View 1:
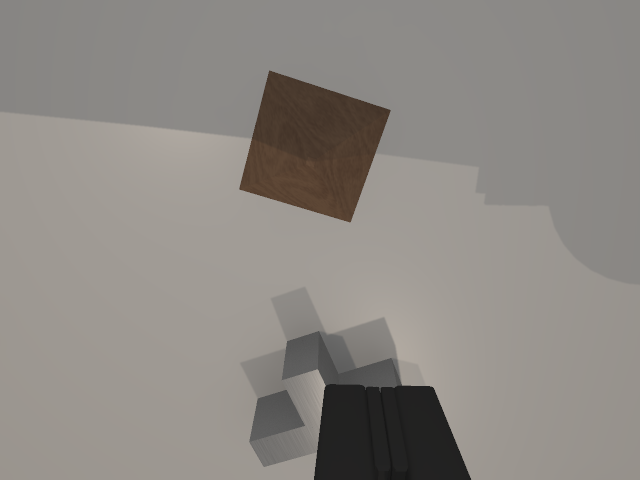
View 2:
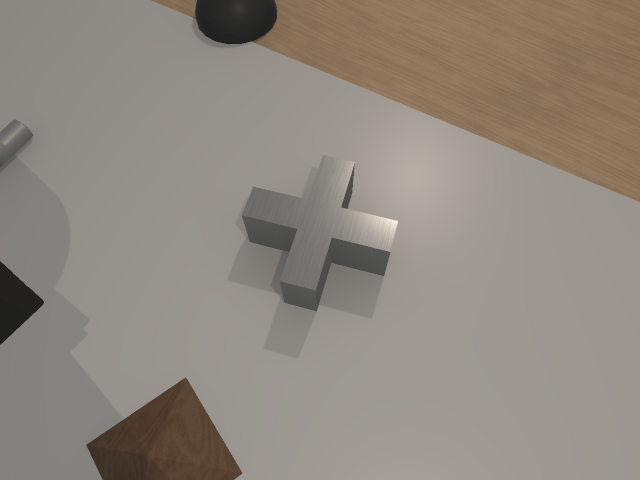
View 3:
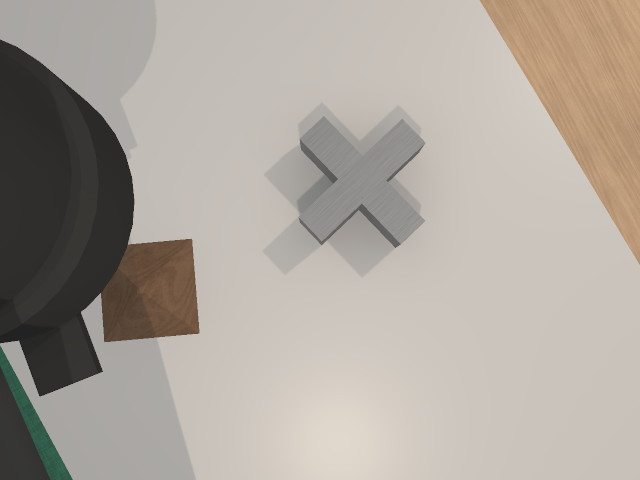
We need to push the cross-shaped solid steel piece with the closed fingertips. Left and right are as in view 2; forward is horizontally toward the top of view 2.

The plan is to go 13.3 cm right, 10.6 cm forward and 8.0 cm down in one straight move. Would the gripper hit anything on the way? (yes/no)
no
